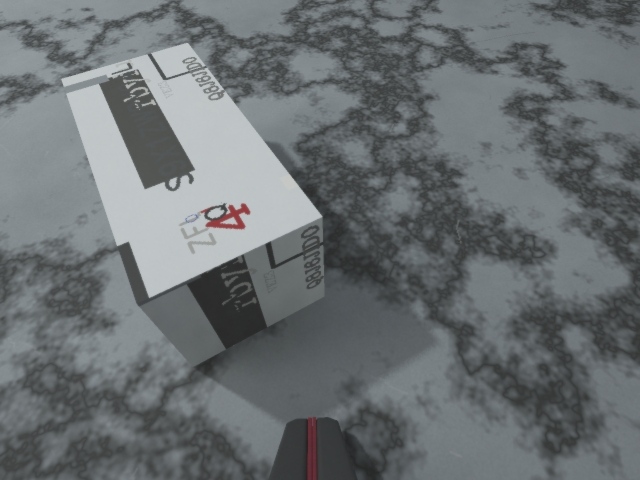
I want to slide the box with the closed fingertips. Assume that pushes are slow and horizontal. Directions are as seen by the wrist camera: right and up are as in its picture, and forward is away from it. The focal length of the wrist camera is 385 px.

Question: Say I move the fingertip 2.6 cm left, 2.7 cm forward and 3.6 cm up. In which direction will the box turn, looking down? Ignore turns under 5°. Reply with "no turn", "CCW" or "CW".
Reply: no turn
